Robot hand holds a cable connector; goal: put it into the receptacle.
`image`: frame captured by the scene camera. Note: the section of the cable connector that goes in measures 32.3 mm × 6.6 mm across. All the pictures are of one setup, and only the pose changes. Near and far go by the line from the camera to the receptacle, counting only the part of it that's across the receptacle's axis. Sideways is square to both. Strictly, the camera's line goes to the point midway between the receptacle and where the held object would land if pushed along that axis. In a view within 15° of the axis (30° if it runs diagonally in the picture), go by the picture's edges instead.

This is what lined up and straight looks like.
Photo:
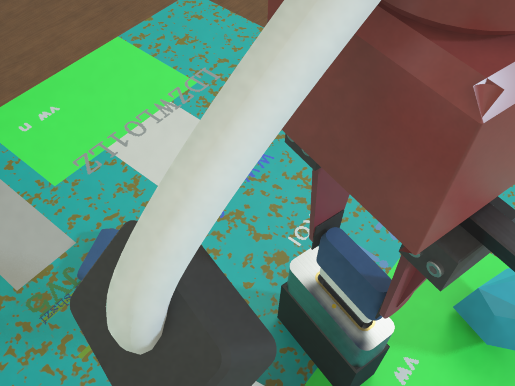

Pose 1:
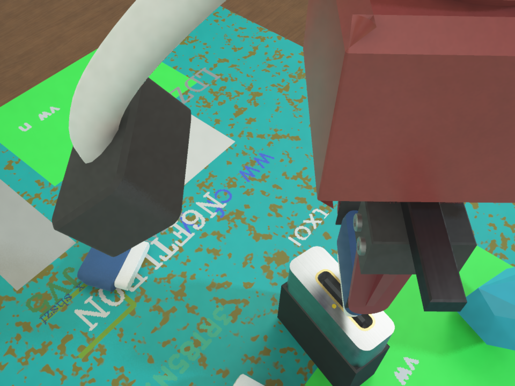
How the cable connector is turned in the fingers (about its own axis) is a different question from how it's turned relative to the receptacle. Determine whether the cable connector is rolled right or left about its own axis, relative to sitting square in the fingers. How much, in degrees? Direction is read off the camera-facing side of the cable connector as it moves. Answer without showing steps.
0 degrees

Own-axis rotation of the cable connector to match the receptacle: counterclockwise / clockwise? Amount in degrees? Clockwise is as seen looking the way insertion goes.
Counterclockwise, 36 degrees

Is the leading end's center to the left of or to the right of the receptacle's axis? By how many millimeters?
Left, 0.9 mm

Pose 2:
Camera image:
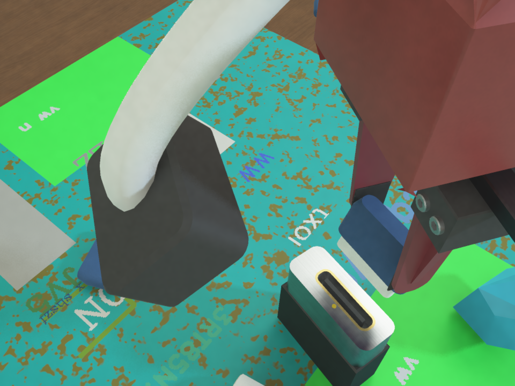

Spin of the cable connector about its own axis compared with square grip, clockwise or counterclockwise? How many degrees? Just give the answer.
Counterclockwise, 21 degrees

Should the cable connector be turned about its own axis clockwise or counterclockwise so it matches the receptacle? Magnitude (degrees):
Clockwise, 2 degrees

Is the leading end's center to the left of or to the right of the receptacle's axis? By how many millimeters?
Right, 3.6 mm

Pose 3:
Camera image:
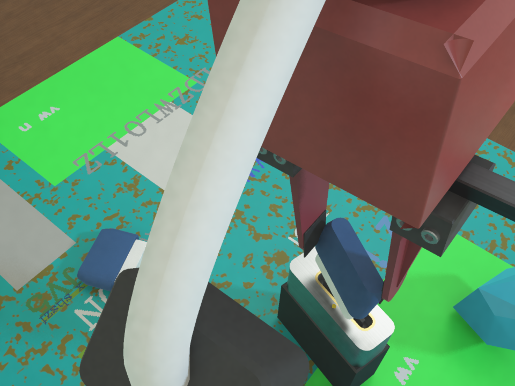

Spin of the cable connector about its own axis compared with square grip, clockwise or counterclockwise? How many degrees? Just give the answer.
Clockwise, 27 degrees

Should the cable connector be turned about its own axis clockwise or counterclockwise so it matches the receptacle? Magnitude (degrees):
Counterclockwise, 13 degrees

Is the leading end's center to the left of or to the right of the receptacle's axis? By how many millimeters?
Left, 5.6 mm

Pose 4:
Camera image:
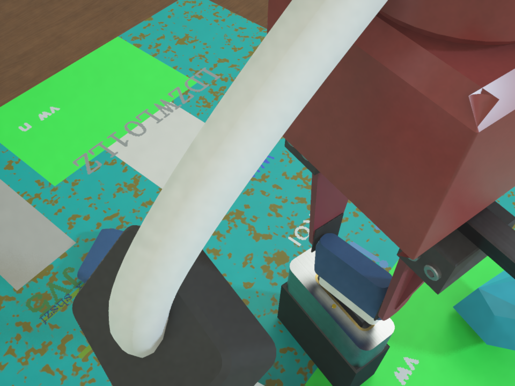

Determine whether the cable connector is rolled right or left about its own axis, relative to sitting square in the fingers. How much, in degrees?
Right, 7 degrees

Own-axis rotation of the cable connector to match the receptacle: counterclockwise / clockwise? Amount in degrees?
Clockwise, 7 degrees

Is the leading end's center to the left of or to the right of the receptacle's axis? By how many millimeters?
Right, 1.9 mm
